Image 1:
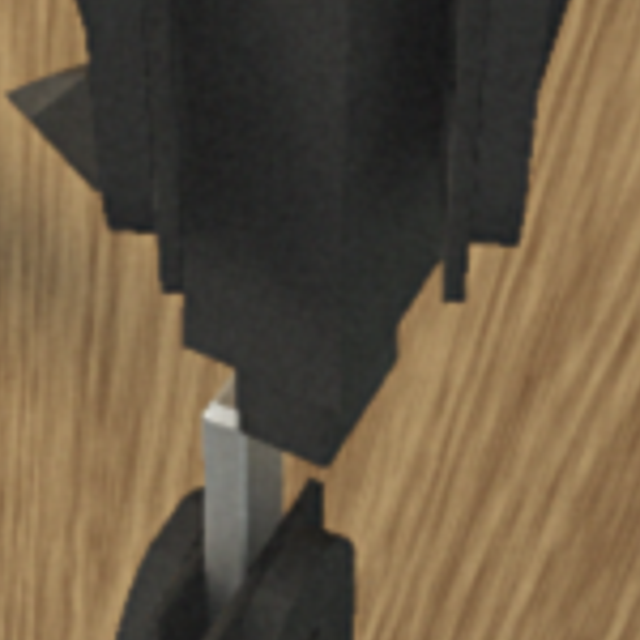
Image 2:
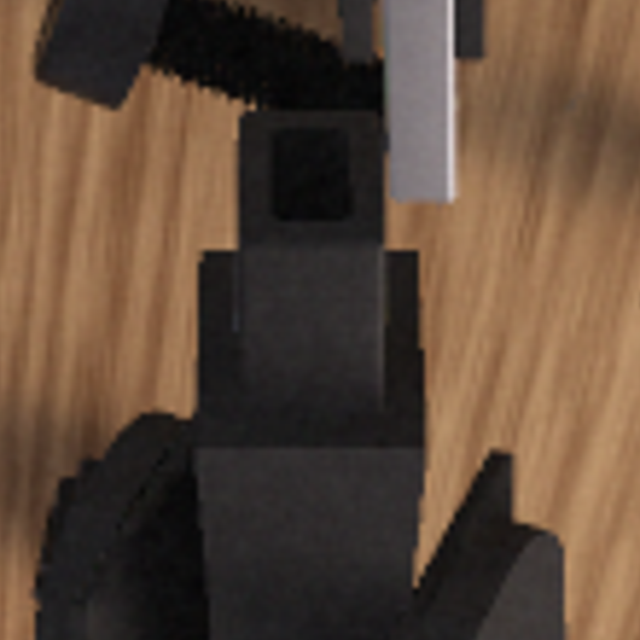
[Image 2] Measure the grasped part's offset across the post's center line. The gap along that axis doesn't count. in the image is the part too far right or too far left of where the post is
too far left
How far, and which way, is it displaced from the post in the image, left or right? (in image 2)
5.7 mm left
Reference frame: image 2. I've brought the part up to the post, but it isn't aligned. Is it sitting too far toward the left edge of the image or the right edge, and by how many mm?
The left edge, 5.7 mm
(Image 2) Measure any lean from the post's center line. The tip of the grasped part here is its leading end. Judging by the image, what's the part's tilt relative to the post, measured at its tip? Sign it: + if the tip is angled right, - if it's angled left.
2.8°
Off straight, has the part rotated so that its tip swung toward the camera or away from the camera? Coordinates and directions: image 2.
Away from the camera
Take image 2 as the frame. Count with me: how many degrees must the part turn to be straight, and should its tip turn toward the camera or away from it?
7.9 degrees, toward the camera.
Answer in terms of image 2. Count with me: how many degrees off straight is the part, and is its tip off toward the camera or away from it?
7.9 degrees, away from the camera.
